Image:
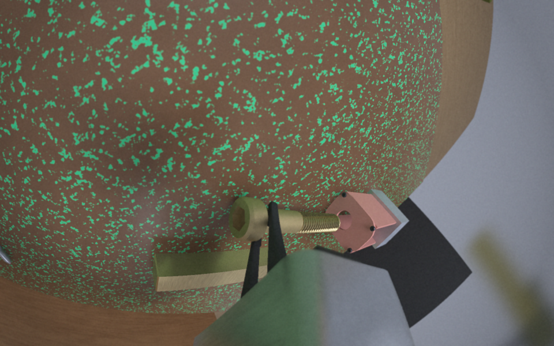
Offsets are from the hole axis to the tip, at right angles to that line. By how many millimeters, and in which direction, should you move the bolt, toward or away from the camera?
8.9 mm toward the camera

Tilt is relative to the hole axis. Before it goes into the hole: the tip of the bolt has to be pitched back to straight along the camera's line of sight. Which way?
Toward the lens

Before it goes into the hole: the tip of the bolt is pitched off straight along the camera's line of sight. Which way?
Away from the lens

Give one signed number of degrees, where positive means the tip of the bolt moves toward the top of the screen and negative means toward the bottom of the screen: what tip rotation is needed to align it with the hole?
4

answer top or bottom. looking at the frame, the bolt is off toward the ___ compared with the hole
bottom

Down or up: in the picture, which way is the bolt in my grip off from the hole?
down

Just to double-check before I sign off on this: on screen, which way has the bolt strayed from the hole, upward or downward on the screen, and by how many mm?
Downward, 1.9 mm
